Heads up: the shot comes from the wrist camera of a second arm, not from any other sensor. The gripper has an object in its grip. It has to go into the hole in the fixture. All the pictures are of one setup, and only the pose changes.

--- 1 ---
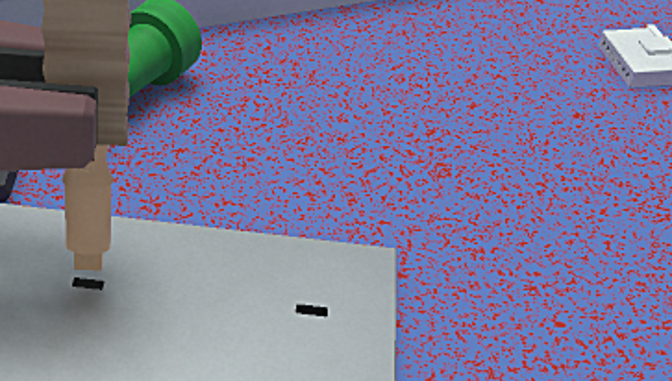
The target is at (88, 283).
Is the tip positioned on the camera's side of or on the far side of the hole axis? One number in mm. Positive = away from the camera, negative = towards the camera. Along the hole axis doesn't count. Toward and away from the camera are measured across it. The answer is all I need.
1.3
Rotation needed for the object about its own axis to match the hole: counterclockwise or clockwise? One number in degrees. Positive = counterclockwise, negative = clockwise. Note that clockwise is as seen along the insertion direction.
-6

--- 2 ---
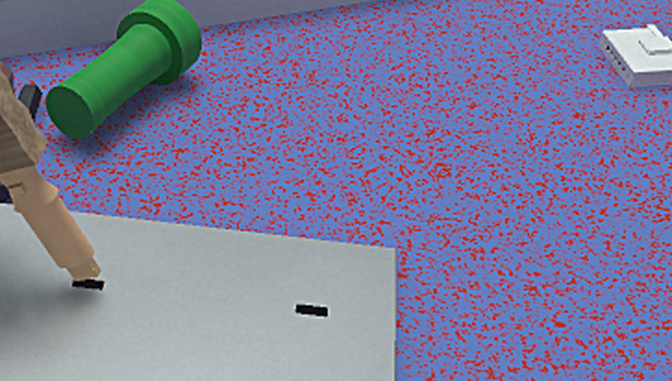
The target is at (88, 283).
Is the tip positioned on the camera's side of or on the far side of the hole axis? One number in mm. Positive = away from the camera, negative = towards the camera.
-1.8
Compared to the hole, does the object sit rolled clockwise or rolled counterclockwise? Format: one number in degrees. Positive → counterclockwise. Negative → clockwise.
-9

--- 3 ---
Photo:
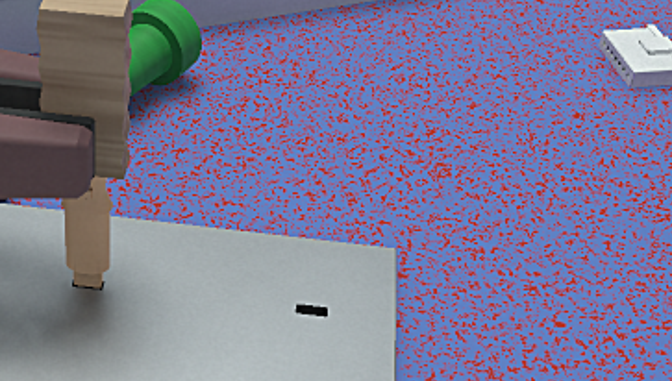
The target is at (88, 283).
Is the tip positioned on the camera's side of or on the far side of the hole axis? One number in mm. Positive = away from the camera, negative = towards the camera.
0.0
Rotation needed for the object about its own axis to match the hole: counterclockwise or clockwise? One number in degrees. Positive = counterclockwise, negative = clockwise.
0

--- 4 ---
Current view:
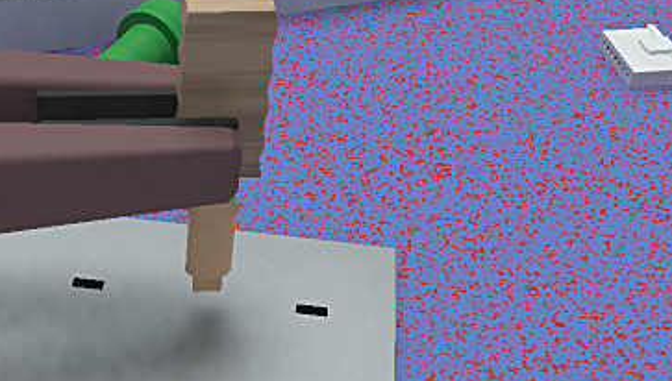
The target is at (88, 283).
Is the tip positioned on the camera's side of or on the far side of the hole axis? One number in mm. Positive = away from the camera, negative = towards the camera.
-5.6
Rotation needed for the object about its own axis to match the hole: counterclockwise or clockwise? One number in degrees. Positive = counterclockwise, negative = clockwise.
-13

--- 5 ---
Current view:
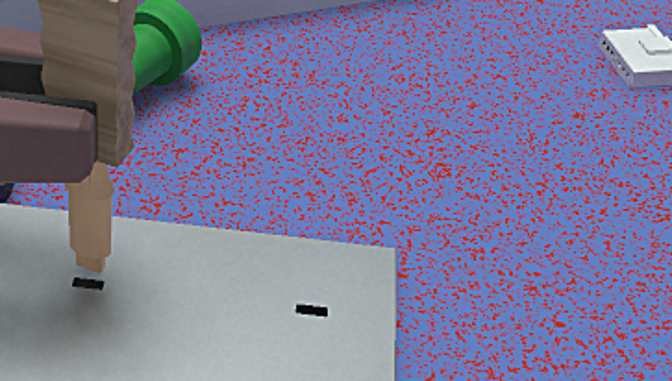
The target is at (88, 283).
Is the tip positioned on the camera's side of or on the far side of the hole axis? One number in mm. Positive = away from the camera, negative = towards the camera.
2.6
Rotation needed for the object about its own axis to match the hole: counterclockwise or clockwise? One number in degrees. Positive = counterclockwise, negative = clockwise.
17

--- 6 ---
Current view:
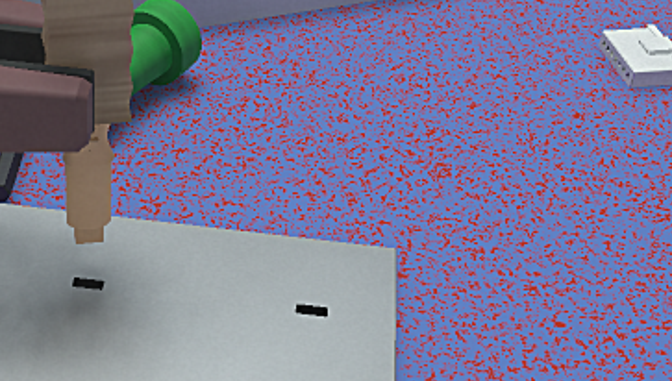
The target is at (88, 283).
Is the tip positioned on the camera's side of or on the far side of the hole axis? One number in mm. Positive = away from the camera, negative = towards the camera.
4.3
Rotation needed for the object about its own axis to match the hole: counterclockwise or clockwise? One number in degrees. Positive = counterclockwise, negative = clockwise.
-19

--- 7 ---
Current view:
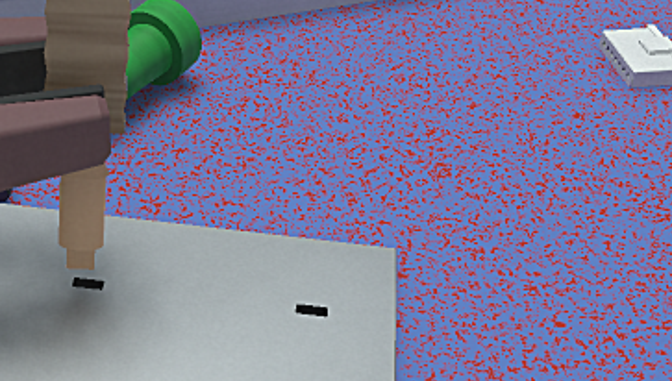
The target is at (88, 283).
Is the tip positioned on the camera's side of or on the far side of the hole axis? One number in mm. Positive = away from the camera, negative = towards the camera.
0.1
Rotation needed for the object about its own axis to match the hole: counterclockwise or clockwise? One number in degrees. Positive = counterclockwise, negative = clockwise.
-8

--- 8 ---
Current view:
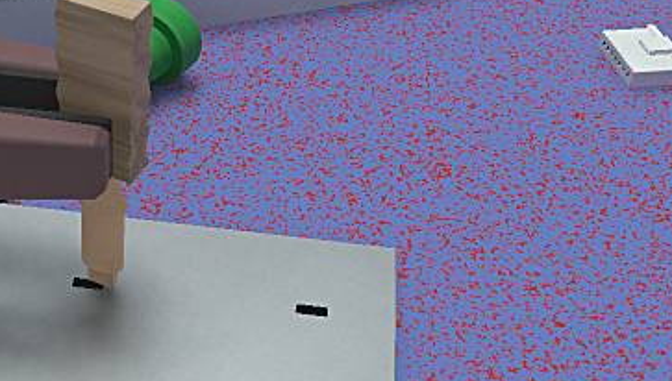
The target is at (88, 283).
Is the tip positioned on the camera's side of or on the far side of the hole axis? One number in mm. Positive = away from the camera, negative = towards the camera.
-0.6
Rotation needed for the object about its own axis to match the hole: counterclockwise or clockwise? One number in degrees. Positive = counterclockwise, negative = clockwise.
19
